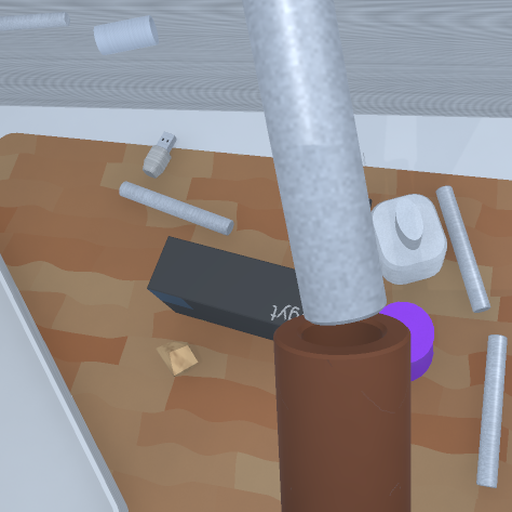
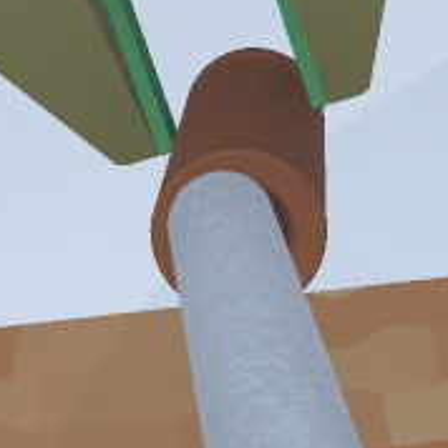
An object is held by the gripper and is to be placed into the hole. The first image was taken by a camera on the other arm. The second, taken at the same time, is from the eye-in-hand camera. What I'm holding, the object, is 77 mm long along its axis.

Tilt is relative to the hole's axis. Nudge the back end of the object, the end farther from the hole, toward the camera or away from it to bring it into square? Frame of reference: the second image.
Away from it
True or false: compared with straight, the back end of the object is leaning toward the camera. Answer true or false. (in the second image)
true
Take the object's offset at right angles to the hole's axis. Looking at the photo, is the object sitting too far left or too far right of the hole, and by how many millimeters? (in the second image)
Too far left, 1.9 mm
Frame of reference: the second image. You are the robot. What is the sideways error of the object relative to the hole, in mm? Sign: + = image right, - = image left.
-1.9 mm
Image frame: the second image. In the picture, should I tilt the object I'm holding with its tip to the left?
No
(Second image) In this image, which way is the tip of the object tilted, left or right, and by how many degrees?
Left, 9.3 degrees
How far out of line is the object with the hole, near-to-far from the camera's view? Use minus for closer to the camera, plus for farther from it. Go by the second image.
-2.6 mm
